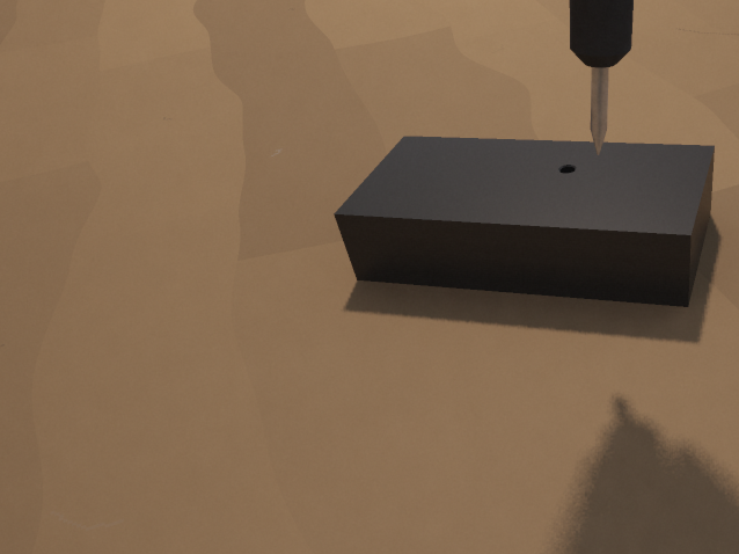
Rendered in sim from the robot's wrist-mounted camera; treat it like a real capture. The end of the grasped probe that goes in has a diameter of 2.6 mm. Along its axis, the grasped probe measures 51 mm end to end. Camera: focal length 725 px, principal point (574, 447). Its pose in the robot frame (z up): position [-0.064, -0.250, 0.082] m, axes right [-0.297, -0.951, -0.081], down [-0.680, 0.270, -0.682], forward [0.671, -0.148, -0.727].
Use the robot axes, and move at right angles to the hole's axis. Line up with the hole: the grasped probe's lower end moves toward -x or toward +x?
+x
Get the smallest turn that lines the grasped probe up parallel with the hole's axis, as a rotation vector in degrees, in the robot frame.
[-6, -2, 0]
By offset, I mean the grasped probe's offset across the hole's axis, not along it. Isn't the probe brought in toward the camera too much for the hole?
Yes
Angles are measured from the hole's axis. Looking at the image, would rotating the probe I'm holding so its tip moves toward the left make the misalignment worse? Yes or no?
Yes
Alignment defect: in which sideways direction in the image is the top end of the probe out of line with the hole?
Right
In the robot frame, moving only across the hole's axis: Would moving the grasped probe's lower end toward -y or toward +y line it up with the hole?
-y
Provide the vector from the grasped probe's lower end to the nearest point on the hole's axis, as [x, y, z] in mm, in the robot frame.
[28.9, -2.3, 0.0]
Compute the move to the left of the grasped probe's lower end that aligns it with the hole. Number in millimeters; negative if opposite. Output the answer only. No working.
6
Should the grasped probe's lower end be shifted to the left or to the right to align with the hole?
left
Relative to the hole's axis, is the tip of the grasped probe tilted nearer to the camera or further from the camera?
nearer
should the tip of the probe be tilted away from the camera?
yes
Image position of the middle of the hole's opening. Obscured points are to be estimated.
(567, 168)
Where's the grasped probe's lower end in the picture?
(598, 154)
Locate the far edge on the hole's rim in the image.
(567, 165)
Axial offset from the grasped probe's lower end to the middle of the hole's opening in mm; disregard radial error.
16 mm
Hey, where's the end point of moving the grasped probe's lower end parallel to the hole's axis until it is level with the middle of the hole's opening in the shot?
(603, 242)
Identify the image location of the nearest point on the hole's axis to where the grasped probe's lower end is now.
(559, 87)
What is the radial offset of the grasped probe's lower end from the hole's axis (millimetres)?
29
